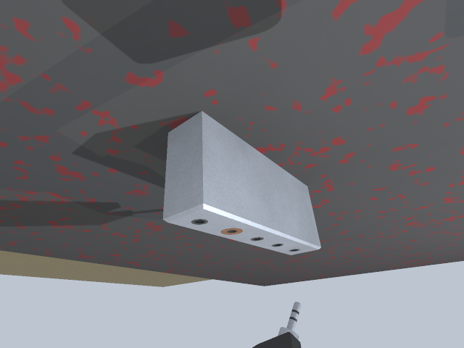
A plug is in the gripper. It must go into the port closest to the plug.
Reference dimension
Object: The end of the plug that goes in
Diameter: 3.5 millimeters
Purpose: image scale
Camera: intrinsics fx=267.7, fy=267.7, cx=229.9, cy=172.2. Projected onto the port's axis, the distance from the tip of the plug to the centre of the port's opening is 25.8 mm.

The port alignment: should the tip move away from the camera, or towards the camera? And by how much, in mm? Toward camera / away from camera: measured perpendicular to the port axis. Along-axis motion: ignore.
Hard to tell from this view: probably between 5 mm towards and 6 mm away. A closer look or another angle would help.
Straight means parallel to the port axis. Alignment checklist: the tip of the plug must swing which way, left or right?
left
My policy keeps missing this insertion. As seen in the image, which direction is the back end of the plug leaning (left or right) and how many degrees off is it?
Left, 25 degrees
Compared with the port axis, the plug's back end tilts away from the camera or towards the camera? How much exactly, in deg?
Can't tell exactly from this view: somewhere between 27 degrees towards and 9 degrees away. I'd look again from closer, or from another side.
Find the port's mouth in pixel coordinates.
[294, 250]
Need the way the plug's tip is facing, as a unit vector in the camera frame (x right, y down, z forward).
[0.44, -0.65, 0.62]
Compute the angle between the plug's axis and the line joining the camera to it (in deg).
68
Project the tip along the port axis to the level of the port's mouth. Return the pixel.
[289, 249]
